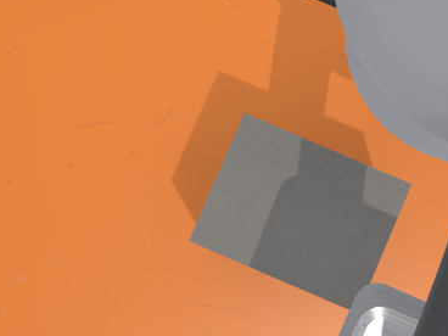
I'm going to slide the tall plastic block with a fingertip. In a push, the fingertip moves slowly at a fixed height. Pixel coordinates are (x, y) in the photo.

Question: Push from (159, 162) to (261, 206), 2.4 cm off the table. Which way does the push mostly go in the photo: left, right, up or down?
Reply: right

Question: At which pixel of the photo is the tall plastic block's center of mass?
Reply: (298, 219)

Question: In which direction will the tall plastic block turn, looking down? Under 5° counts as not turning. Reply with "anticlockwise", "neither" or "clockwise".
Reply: neither
